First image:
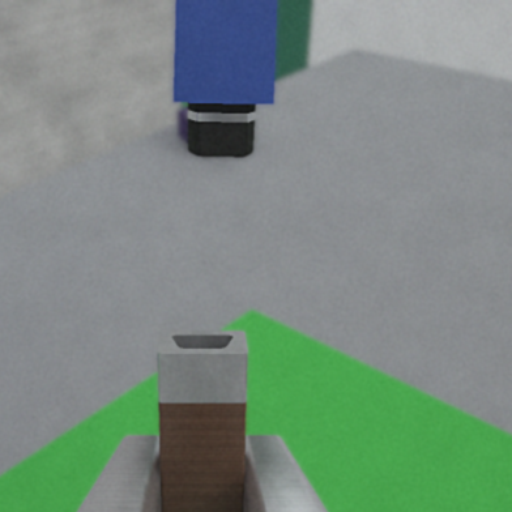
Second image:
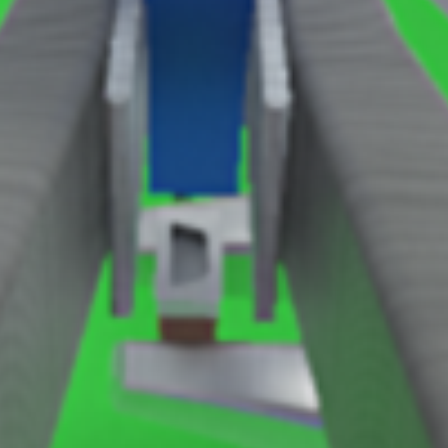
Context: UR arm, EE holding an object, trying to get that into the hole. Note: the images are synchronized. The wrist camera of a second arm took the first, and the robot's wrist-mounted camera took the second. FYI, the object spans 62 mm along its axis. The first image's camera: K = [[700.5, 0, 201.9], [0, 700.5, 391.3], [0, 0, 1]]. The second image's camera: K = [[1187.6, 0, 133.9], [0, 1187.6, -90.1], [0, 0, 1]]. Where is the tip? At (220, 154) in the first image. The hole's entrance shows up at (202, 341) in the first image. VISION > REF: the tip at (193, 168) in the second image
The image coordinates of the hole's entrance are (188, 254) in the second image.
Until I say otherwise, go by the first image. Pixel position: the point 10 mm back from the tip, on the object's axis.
(223, 50)

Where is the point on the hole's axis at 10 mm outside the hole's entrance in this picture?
(202, 259)

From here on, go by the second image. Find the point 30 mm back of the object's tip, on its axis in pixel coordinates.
(198, 23)

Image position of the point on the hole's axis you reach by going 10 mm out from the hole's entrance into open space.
(188, 225)

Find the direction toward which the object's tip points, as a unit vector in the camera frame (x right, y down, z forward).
[0.03, 0.57, 0.82]

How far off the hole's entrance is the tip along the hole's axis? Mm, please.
21.4 mm

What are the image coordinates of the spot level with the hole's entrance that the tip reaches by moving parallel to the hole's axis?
(192, 237)

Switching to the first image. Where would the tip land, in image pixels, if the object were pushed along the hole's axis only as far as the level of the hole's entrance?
(218, 342)

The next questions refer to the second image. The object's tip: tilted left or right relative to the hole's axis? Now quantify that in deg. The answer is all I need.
0°

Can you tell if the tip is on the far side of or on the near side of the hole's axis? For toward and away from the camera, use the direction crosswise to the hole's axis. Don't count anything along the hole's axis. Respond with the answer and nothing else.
Far side

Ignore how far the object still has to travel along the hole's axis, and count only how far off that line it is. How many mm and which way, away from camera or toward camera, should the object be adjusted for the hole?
1.9 mm toward the camera.

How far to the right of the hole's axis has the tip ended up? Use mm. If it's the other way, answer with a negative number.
+0.4

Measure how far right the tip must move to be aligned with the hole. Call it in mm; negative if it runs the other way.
-0.4

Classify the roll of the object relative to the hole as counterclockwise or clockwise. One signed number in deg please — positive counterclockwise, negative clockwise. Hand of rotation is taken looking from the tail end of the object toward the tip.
0

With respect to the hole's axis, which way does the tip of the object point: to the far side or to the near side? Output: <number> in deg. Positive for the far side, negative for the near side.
-1
